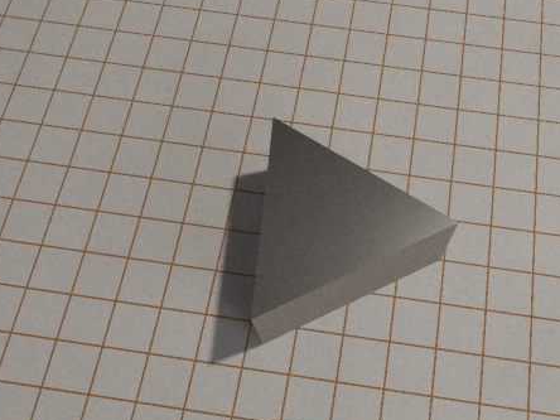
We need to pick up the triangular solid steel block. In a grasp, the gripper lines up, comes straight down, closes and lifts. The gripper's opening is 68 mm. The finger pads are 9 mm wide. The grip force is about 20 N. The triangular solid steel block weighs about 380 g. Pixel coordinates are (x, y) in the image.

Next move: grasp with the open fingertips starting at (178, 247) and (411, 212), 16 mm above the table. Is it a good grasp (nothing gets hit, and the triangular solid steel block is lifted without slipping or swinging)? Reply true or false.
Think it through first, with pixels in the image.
Way in: a finger hits the triangular solid steel block at (421, 206).
Answer: false
